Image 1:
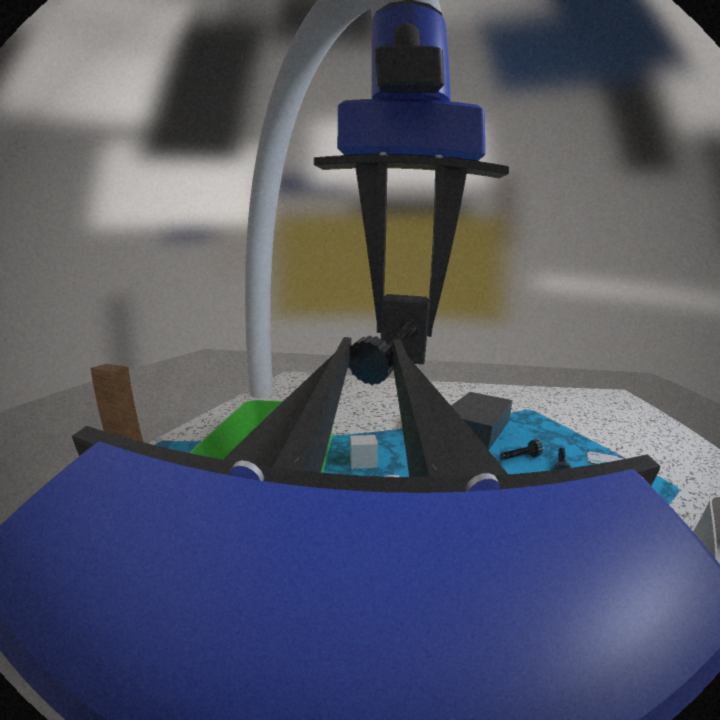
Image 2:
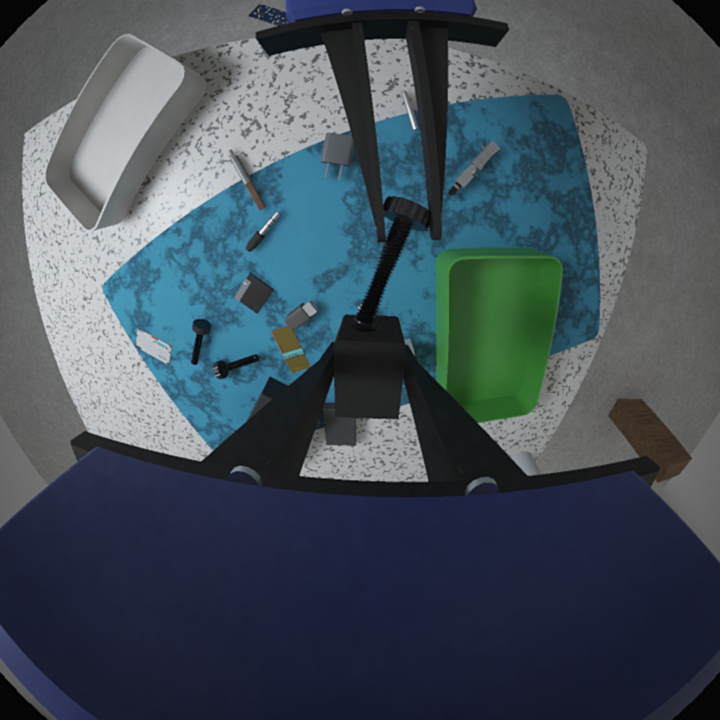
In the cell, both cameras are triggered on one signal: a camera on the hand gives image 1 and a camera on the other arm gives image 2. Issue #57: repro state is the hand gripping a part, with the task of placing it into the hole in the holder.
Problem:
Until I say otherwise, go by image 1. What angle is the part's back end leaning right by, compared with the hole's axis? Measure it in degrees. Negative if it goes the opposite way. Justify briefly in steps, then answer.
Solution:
Leading end at (410, 325)
50 mm back along its center line: (377, 354)
If it were straight, that would be at (410, 343)
The difference has a component of 32.9 px left
At about 1.96 px/mm, that's 32.9 / 1.96 = 16.8 mm
Its back end leans asin(16.8 / 50) = 20° that way, so its leading end points right
Answer: -20

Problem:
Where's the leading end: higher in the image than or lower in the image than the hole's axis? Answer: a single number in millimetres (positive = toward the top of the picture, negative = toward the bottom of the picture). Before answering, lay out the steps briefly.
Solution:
Leading end at (410, 325), hole at (407, 331)
Gap along the axis ≈ 3.5 mm
Pushed straight in, it lands at (410, 324)
Its miss has a component of 6.8 px toward the top of the picture
Scale that way ≈ 1.46 px/mm
Offset = 6.8 / 1.46 = 4.7 mm
Answer: 4.7

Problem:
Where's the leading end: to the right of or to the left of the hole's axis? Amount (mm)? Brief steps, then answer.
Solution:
Leading end at (410, 325), hole at (407, 331)
Gap along the axis ≈ 3.5 mm
Pushed straight in, it lands at (410, 324)
Its miss has a component of 2.5 px right
Scale that way ≈ 1.48 px/mm
Offset = 2.5 / 1.48 = 1.7 mm
Answer: Right, 1.7 mm

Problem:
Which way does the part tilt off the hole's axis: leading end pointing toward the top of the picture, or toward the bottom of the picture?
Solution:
Up
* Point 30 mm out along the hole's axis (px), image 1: (406, 341)
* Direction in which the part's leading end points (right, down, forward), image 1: [0.48, -0.40, 0.78]
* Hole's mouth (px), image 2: (366, 327)
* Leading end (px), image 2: (363, 323)
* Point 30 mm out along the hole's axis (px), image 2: (368, 267)
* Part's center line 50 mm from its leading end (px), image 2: (401, 227)
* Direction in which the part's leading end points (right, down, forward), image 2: [-0.36, 0.90, 0.26]
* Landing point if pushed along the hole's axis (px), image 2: (362, 330)

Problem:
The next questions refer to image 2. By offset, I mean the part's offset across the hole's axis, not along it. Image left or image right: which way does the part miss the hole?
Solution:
Image left

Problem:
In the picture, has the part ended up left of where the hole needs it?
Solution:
Yes
